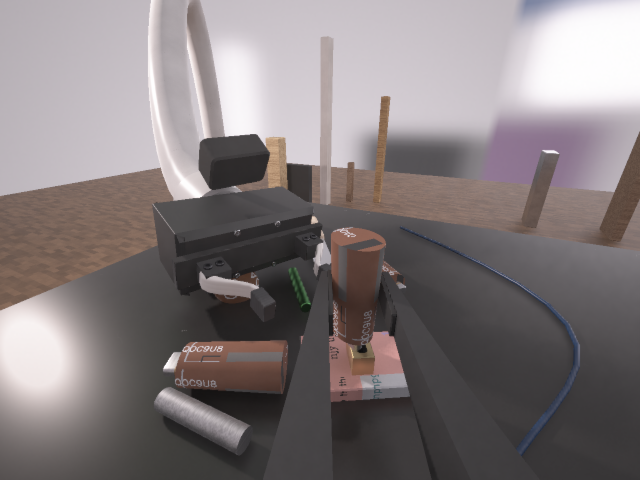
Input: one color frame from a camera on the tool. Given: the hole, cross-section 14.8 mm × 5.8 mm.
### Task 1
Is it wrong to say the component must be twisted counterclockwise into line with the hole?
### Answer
Yes
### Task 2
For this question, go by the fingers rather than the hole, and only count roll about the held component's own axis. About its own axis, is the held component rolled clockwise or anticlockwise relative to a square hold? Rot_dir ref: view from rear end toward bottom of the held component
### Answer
Anticlockwise
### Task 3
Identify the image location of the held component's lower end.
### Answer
[351, 342]
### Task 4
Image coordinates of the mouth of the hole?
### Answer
[360, 343]
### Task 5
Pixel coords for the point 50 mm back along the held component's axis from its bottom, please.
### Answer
[355, 264]
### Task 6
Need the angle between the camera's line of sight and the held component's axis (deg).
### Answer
47 deg
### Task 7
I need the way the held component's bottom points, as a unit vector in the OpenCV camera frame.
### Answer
[0.00, 0.92, 0.40]
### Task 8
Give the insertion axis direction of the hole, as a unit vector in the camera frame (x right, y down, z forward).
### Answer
[0.00, 0.92, 0.40]
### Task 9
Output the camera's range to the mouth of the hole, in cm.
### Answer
17.8 cm
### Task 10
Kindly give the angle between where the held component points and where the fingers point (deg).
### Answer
90 deg
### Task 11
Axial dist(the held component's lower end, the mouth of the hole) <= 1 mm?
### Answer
Yes
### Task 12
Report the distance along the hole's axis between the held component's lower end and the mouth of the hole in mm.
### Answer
0.1 mm
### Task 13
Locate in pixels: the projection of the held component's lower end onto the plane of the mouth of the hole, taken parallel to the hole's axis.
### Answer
[351, 342]
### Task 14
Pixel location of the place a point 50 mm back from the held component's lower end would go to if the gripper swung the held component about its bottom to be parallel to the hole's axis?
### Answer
[355, 264]
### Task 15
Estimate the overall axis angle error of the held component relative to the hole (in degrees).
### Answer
0 deg
